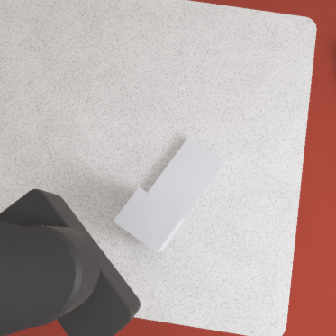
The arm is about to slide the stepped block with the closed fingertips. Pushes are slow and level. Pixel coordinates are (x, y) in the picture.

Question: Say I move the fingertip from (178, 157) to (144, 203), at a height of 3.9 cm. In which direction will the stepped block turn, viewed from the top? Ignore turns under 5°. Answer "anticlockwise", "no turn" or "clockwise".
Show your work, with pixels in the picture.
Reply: In the picture, it goes mostly down.
The center of mass is at (160, 210).
The push's line passes left of the center of mass.
Pushing down, left of the center of mass, turns it counterclockwise.
Answer: anticlockwise
